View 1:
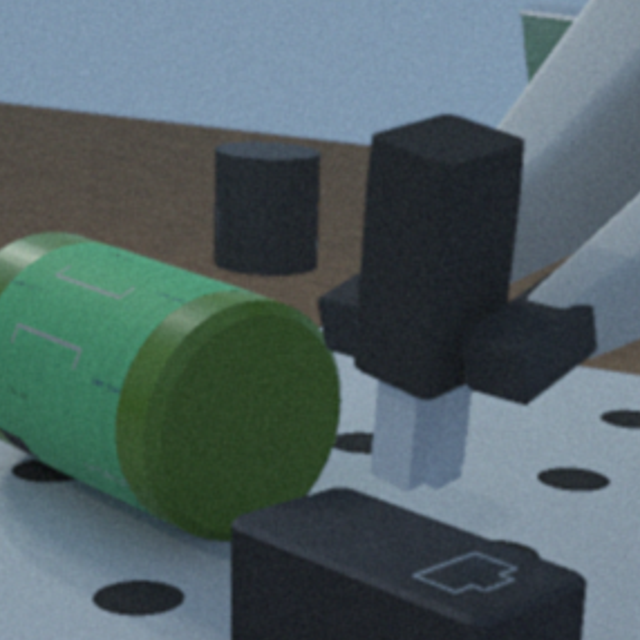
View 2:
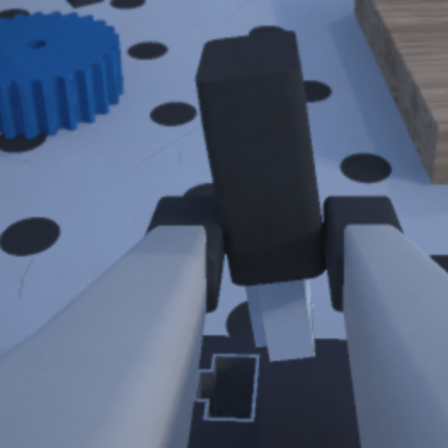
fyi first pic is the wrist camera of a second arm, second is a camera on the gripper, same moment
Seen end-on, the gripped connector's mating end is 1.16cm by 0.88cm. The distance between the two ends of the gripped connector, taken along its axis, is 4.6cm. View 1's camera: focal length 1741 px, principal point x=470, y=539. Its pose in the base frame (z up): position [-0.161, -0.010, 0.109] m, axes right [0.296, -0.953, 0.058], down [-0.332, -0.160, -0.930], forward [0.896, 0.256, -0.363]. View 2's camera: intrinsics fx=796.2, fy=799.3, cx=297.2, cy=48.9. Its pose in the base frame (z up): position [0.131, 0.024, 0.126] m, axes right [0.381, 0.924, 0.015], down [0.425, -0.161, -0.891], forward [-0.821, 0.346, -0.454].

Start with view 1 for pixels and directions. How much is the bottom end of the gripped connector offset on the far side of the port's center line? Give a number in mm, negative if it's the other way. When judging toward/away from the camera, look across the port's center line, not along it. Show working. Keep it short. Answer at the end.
View 1: tip at x=417, y=469, port at x=465, y=572
View 2: tip at x=292, y=333, port at x=232, y=386
Let g be the gap along the axis, d the offset away from view 1's camera, and s the offset to the right in view 1
s ≈ -7.2 mm
In view 1 it looks 13.4 mm out along the axis: 0.92 g + 0.38 d + 0.01 s = 13.4
In view 2 it looks 6.9 mm out along the axis: 0.65 g - 0.63 d - 0.42 s = 6.9
Solving: g = 12.0 mm, d = 6.3 mm
Answer: 6.3
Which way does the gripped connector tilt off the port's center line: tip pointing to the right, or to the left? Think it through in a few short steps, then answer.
Tip at x=417, y=469
30 mm back along its center line: x=437, y=261
If it were straight, that would be at x=428, y=248
The difference has a component of 9.8 px to the right
At about 7.92 px/mm, that's 9.8 / 7.92 = 1.2 mm
Its rear end leans asin(1.2 / 30) = 2° that way, so its tip points to the left
Answer: Left
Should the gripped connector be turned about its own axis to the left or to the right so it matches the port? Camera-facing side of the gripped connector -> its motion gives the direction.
Left
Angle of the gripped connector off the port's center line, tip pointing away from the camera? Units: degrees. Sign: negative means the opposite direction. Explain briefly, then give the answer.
If it were straight, the gripped connector would be seen about 71° from end-on
It's seen about 61° from end-on
Its rear end leans 71 - 61 = 10° nearer to the camera, so its tip points further from the camera
Answer: 10
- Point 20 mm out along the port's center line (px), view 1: x=474, y=429
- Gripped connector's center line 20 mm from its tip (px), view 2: x=274, y=221
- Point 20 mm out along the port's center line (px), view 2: x=229, y=291
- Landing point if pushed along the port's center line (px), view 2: x=291, y=387
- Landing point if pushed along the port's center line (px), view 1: x=413, y=552
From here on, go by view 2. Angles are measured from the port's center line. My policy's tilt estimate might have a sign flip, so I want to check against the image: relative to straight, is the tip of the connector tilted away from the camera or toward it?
The tip is tilted toward the camera.
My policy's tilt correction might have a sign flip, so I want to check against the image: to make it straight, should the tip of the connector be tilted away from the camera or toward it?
The tip should be tilted away from the camera.
